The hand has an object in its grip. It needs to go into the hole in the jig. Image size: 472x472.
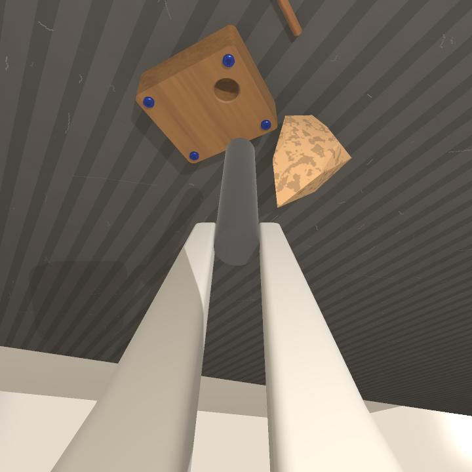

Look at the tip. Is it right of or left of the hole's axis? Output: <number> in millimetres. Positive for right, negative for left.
6
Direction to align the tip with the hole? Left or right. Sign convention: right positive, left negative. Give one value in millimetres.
-6
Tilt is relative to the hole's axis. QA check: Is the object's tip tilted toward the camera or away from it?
The tip is tilted 22° away from the camera.
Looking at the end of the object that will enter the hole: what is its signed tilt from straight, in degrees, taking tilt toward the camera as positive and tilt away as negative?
-22°
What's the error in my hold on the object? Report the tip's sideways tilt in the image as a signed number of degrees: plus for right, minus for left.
2°
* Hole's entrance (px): x=226, y=91
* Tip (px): x=240, y=151
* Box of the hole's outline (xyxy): [214, 79, 239, 101]
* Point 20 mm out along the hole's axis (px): x=226, y=117
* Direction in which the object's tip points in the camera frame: [0.00, -0.55, 0.84]
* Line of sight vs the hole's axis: 33°
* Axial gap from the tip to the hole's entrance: 43 mm
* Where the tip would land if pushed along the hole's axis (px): x=238, y=89
